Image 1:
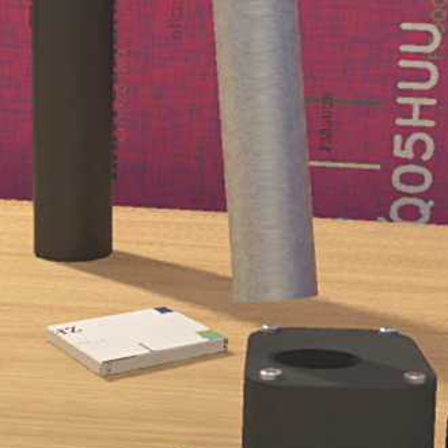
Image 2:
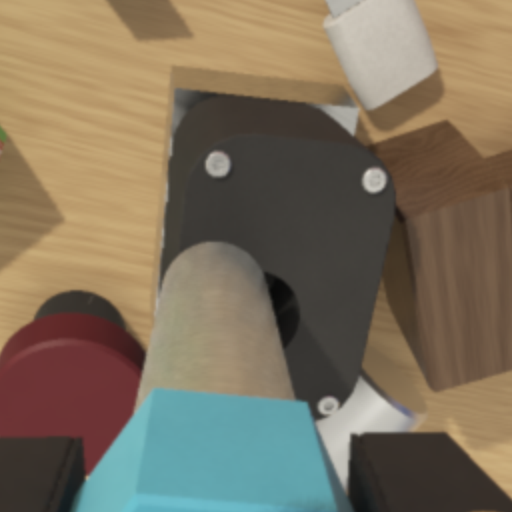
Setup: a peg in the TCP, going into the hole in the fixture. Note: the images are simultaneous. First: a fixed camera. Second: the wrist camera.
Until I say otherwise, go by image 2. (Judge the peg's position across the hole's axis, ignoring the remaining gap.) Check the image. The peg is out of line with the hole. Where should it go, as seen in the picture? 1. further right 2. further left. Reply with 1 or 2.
1
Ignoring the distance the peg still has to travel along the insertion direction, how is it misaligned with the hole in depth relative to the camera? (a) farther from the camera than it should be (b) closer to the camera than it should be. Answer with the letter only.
b
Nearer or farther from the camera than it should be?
nearer
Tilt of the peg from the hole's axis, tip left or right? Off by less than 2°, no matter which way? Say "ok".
right
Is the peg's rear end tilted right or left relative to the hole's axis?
left
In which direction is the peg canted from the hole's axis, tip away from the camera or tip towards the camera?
away
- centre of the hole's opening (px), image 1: (318, 358)
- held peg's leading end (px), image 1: (276, 298)
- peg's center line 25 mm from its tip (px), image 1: (267, 183)
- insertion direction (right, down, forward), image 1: [-0.04, 1.00, 0.07]
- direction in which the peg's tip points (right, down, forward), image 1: [0.07, 1.00, -0.03]
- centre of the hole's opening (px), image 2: (251, 318)
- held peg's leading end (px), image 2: (214, 295)
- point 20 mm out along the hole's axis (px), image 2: (266, 361)
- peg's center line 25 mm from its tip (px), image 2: (214, 335)
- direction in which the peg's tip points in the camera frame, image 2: [0.00, -0.43, 0.90]
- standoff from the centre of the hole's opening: 11.3 mm
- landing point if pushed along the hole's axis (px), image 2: (208, 274)
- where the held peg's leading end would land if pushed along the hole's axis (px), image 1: (274, 349)
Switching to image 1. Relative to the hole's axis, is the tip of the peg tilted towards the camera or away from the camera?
towards
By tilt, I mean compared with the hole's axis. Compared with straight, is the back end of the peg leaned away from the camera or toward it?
Away from the camera
